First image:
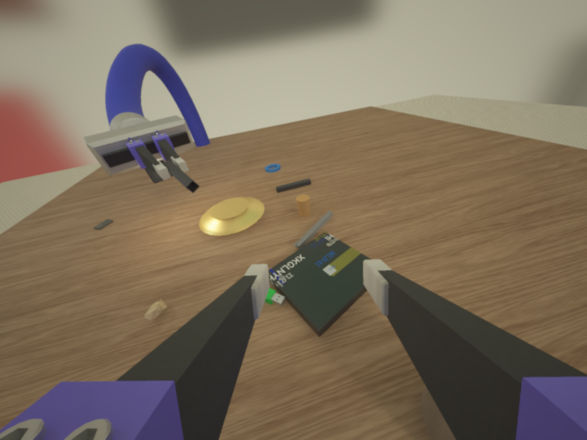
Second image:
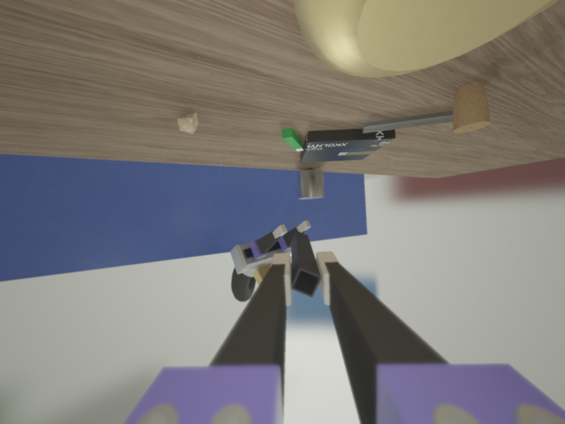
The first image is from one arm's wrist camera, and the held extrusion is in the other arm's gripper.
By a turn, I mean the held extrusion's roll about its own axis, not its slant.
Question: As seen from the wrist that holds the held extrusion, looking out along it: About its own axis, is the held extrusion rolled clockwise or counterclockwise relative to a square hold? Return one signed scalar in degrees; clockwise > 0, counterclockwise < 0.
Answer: 26

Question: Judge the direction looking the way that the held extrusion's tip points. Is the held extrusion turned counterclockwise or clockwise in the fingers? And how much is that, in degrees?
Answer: clockwise, 26°
